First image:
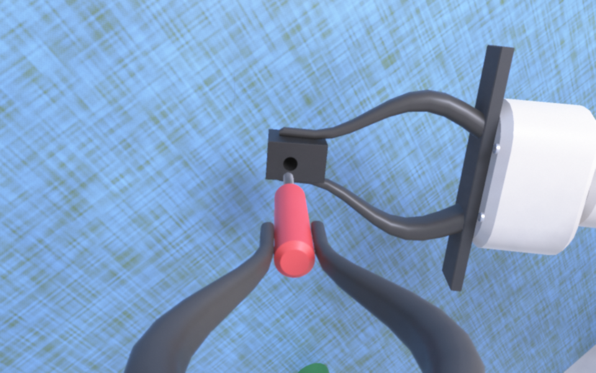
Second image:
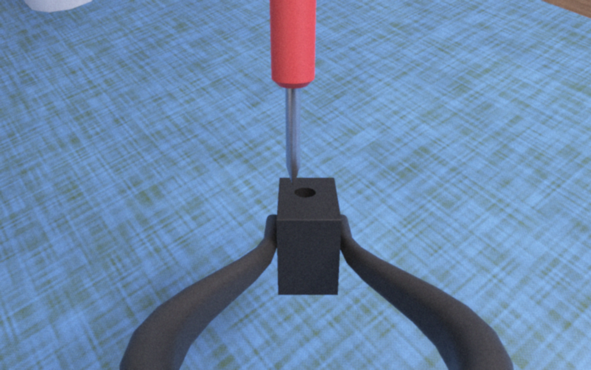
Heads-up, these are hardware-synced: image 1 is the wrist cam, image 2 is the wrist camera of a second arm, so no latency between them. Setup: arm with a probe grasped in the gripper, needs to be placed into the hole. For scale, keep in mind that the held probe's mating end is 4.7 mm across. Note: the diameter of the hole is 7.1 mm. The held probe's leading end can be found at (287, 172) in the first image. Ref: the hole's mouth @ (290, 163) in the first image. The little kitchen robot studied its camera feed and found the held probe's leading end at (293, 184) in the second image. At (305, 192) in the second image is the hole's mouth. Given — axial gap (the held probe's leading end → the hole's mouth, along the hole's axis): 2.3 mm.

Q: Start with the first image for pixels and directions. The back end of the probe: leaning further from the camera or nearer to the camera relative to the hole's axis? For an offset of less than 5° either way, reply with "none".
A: none
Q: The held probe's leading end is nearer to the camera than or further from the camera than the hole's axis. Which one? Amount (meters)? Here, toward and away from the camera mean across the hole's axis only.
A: further, 0.0037 m
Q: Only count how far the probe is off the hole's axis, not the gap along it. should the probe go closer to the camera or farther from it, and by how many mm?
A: closer to the camera, 3.7 mm
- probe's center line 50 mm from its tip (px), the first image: (290, 211)
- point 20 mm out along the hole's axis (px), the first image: (291, 176)
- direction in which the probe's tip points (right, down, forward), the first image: [-0.04, -0.33, 0.94]
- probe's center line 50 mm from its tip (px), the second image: (292, 25)
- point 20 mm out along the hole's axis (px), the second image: (305, 134)
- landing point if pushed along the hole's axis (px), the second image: (293, 191)
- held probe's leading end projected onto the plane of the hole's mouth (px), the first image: (287, 171)
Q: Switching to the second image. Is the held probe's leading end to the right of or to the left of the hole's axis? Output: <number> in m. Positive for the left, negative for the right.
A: 0.0039
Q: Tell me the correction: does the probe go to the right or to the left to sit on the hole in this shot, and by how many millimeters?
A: To the right, 3.9 millimeters
